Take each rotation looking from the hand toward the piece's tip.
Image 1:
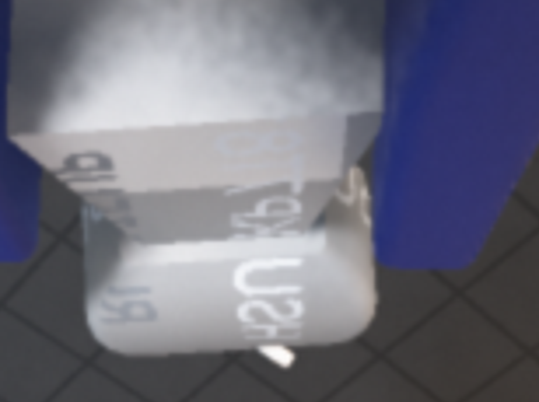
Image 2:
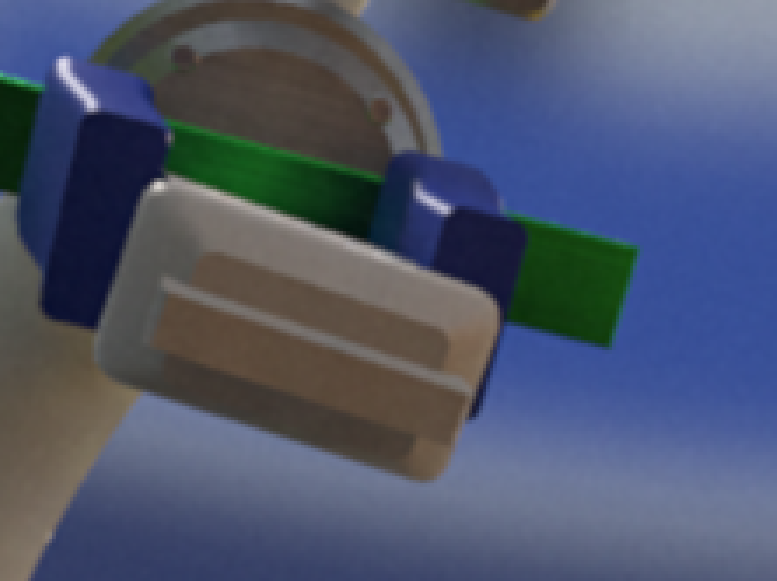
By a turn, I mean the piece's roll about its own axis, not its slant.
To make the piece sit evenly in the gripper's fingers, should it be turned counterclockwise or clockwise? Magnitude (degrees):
Clockwise, 5°
